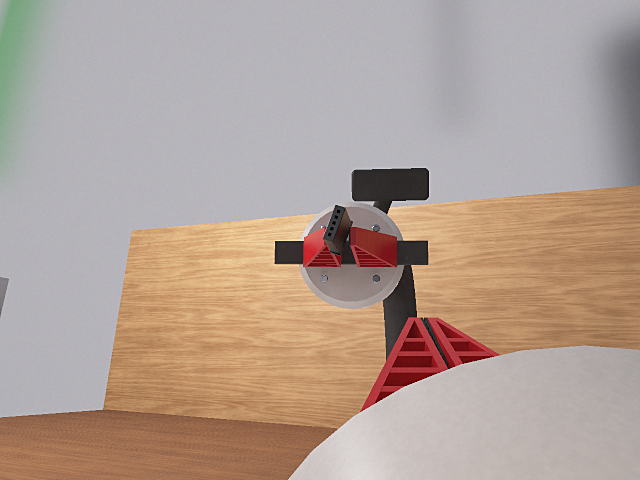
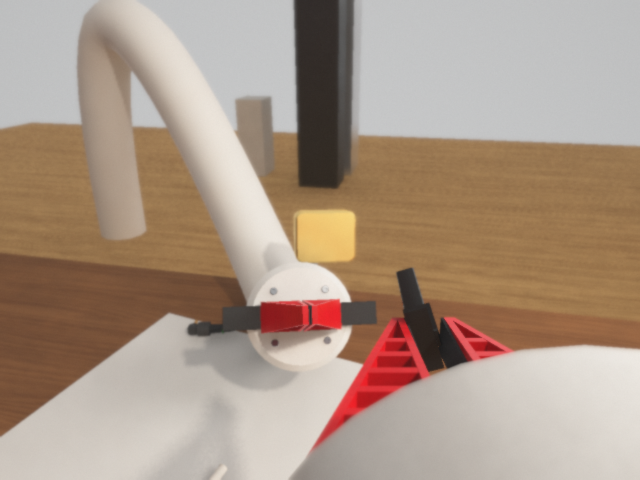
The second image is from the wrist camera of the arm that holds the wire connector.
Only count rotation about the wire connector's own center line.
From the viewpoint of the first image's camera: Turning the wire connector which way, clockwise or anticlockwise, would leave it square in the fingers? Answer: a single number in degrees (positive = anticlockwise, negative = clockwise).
19
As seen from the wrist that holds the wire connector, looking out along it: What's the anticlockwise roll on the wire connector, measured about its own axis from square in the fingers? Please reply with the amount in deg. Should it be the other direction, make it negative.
19
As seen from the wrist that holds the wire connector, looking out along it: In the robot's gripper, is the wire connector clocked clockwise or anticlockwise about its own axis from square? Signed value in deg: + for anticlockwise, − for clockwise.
19
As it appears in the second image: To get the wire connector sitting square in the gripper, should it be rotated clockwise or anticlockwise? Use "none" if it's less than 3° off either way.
clockwise
